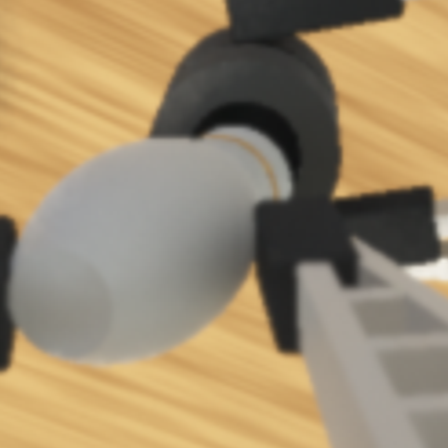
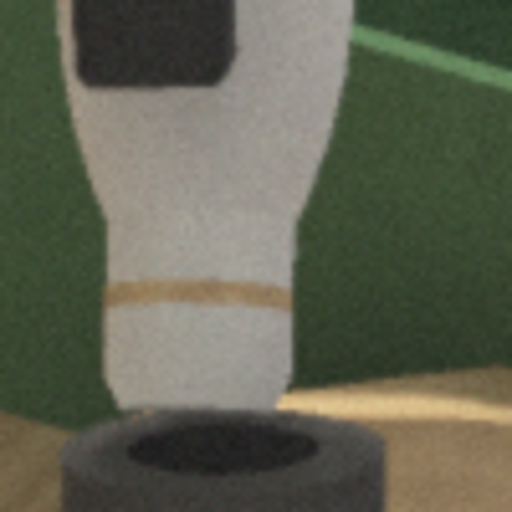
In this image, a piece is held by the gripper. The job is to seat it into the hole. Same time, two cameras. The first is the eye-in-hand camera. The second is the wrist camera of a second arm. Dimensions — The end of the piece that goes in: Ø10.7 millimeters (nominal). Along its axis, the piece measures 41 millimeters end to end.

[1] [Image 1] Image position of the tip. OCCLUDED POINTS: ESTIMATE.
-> [243, 177]
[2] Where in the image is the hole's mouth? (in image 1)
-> [243, 157]
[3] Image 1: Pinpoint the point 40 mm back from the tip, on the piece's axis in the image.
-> [63, 301]
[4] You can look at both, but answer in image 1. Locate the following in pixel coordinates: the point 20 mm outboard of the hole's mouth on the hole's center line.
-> [235, 211]
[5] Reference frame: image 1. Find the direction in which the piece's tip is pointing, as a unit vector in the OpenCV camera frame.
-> [0.38, -0.26, 0.89]
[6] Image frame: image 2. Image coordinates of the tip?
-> [197, 411]
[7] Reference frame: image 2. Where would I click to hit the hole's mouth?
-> [222, 448]
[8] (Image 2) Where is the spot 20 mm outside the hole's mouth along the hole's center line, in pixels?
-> [214, 96]
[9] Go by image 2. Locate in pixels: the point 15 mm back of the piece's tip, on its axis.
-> [202, 149]
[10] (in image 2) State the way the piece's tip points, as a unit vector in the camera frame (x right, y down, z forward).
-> [-0.02, 1.00, 0.06]
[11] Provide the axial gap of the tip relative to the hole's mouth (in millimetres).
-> 2 mm
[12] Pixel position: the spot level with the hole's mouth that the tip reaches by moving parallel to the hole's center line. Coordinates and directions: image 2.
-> [198, 447]
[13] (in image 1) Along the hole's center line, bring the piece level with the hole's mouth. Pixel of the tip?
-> [244, 172]
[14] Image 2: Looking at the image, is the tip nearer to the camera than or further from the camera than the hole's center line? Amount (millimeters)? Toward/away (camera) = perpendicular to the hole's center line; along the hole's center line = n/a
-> 0 mm
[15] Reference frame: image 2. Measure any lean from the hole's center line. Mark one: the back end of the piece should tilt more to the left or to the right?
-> left
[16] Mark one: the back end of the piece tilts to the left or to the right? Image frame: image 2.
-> right
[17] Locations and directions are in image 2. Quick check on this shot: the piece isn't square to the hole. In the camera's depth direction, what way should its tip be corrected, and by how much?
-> Away from the camera, 17°
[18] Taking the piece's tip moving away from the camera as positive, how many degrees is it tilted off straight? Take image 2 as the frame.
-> -17°
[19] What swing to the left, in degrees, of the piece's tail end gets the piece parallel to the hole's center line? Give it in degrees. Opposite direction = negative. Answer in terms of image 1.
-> -17
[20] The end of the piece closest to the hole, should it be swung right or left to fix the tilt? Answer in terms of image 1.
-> It should be swung left.
